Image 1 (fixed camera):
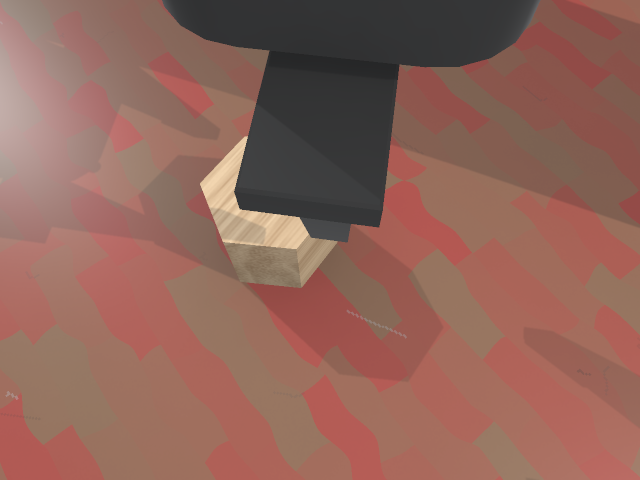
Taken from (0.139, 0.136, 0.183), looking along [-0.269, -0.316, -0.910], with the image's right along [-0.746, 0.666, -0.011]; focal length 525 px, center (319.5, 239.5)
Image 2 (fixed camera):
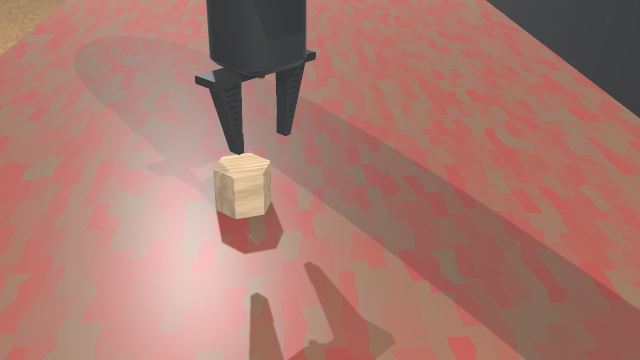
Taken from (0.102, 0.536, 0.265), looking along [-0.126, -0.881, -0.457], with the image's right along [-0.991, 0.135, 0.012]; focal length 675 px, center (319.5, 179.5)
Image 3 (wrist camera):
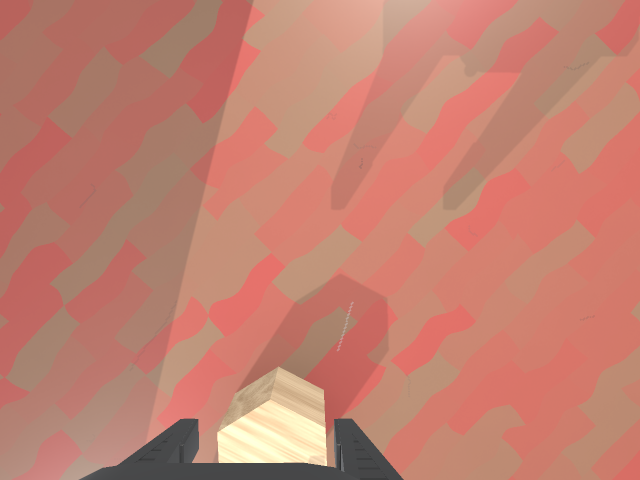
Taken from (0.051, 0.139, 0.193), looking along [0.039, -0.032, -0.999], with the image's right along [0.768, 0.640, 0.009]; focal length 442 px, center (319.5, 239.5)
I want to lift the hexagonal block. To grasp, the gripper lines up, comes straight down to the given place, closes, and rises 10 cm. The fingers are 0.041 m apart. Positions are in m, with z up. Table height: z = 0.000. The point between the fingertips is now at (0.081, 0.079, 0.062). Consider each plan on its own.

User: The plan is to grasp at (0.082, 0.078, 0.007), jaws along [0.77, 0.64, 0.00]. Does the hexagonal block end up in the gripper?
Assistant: No

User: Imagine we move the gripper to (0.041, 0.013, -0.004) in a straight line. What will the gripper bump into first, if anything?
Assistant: The hexagonal block

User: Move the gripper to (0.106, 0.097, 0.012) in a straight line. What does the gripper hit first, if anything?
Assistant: The hexagonal block
